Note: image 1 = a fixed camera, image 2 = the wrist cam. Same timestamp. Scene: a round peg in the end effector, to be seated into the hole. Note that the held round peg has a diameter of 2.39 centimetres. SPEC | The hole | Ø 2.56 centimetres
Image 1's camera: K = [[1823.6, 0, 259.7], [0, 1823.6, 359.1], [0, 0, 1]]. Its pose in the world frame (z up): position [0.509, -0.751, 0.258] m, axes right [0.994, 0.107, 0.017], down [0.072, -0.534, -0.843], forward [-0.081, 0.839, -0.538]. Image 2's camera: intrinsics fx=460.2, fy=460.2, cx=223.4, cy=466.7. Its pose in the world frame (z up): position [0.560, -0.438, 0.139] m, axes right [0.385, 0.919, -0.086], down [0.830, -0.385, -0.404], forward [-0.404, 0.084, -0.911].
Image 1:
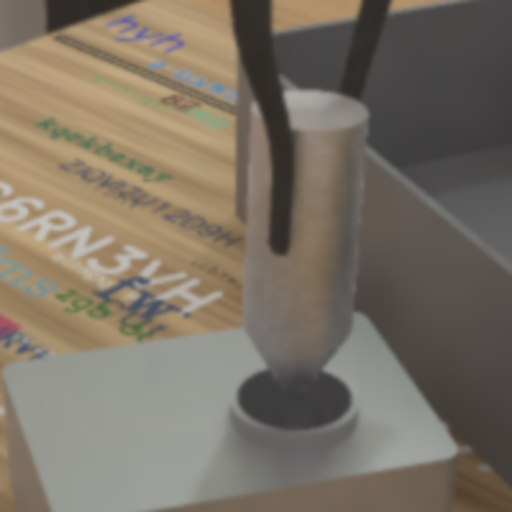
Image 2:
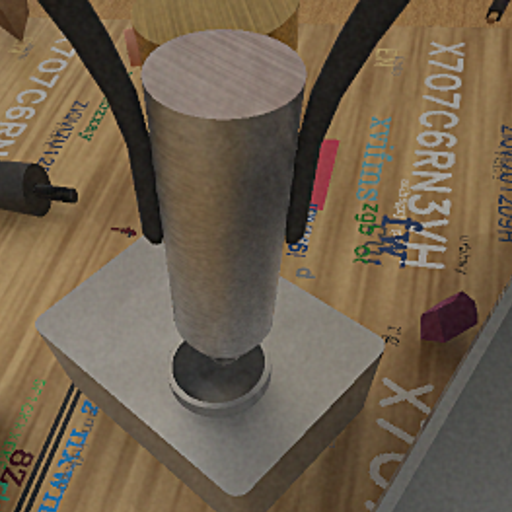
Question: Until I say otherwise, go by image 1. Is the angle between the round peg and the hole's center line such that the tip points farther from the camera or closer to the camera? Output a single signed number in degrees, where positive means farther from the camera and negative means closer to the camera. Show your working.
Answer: If it were straight, the round peg would be seen about 57° from end-on
It's seen about 62° from end-on
Its top leans 62 - 57 = 5° farther from the camera, so its tip points closer to the camera
Answer: -5
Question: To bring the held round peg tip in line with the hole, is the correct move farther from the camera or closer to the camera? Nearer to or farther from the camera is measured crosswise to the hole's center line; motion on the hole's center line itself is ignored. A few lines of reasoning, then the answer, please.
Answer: Image 1: tip at x=294, y=383, hole at x=294, y=397
Image 2: tip at x=223, y=353, hole at x=218, y=362
Let g be the gap along the axis, d the offset away from image 1's camera, and s the offset to the right in image 1
s ≈ -0.2 mm
In image 1 it looks 3.1 mm out along the axis: 0.83 g + 0.55 d = 3.1
In image 2 it looks 1.9 mm across the axis (right is positive): 0.94 d + 0.33 s = 1.9
Solving: g = 2.3 mm, d = 2.1 mm
Answer: closer
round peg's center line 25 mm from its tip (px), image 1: x=299, y=280
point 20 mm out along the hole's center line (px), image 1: x=297, y=319
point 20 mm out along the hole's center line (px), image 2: x=209, y=310
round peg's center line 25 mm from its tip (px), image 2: x=223, y=280
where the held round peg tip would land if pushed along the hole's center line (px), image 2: x=224, y=359
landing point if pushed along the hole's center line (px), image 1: x=293, y=391
